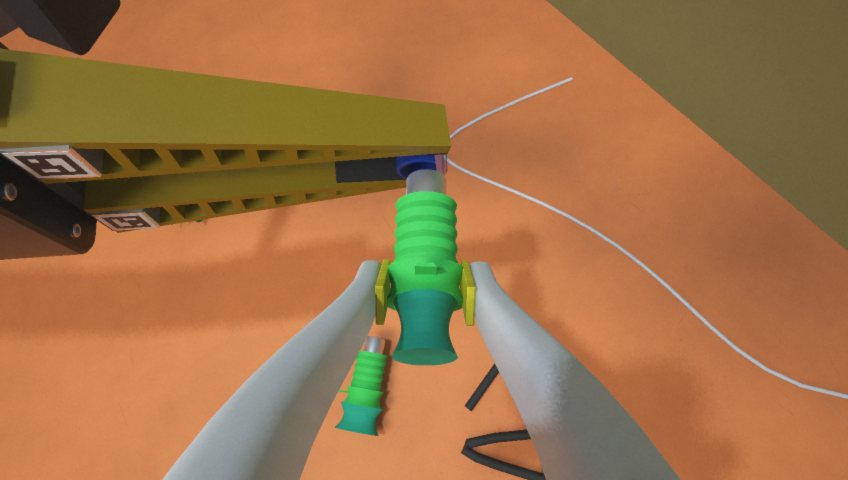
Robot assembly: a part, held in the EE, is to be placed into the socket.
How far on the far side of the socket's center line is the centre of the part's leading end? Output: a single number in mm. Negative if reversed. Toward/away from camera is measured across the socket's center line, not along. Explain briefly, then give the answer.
Tip at x=426, y=179, socket at x=421, y=172
Gap along the axis ≈ 3.6 mm
Pushed straight in, it lands at x=426, y=170
Its miss has a component of 1.6 px nearer to the camera
Scale that way ≈ 1.16 px/mm
Offset = 1.6 / 1.16 = 1.4 mm
Answer: -1.4

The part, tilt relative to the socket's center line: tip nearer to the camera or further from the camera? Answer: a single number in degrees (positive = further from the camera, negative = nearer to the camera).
8

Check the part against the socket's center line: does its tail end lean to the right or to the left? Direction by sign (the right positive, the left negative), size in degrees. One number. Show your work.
Tip at x=426, y=179
50 mm back along its center line: x=425, y=315
If it were straight, that would be at x=426, y=319
The difference has a component of 1.7 px to the left
At about 3.09 px/mm, that's 1.7 / 3.09 = 0.6 mm
Its tail end leans asin(0.6 / 50) = 1° that way, so its tip points to the right
Answer: -1

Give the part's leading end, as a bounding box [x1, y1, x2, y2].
[407, 169, 445, 189]

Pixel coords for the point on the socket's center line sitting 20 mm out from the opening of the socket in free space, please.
x=421, y=224

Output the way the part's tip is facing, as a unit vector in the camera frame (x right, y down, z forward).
[0.01, -0.91, 0.40]
